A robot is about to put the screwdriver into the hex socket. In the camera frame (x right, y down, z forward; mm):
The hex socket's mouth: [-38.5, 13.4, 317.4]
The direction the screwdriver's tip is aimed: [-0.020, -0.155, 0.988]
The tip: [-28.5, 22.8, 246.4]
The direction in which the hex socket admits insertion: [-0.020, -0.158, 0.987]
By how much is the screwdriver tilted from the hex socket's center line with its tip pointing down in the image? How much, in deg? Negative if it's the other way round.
0
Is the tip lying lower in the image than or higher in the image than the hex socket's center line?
Higher
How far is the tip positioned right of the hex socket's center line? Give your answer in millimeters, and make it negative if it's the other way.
8.5
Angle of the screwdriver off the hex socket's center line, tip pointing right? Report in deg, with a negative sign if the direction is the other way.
0
